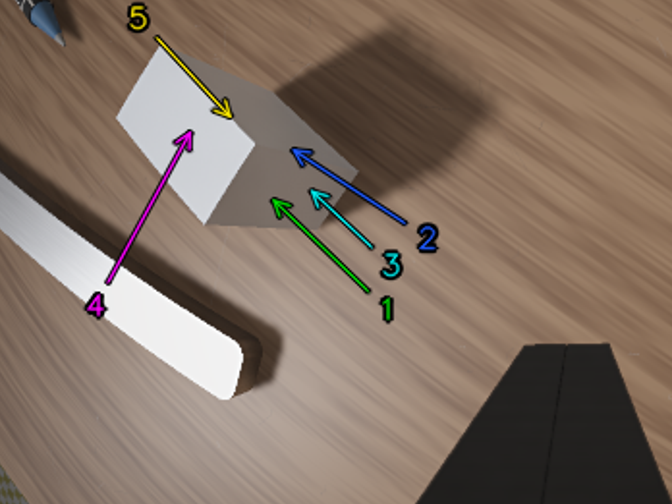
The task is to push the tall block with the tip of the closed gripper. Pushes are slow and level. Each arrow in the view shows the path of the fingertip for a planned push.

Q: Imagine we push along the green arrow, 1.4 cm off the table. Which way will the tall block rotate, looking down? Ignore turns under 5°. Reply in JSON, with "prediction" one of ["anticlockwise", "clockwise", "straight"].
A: {"prediction": "clockwise"}
